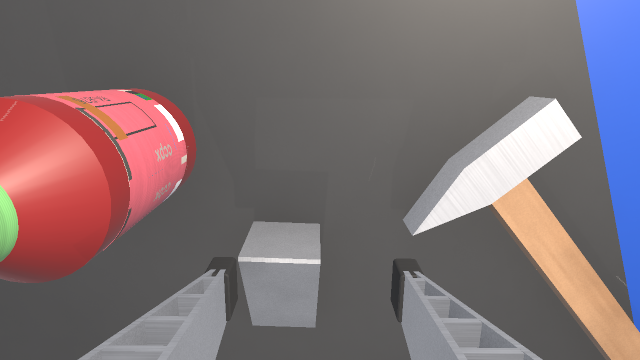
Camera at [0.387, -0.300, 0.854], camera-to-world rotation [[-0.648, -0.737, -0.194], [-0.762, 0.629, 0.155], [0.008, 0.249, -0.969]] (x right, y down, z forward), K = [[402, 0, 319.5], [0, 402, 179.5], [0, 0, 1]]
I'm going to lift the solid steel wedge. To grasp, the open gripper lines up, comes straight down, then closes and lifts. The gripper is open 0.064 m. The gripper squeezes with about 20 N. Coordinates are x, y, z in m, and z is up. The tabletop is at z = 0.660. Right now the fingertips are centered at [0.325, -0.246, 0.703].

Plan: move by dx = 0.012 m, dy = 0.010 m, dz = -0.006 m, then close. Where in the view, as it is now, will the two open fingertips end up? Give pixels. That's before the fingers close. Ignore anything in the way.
[203, 266] and [353, 267]

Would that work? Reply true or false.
true

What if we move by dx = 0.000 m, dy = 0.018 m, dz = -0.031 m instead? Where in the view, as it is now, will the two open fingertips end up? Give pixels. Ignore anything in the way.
[223, 269] and [351, 270]

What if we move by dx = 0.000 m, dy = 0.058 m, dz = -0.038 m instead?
[171, 308] and [292, 309]

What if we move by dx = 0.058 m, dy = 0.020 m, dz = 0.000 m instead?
[98, 208] and [261, 210]
